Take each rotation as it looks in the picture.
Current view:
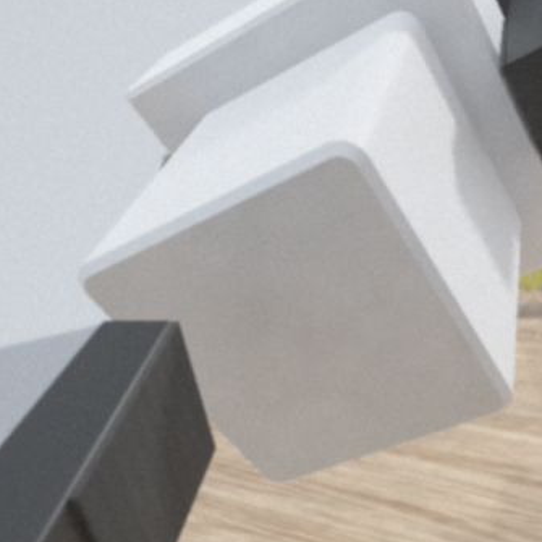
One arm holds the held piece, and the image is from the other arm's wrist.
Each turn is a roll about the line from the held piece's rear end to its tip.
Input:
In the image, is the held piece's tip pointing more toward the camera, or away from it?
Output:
Toward
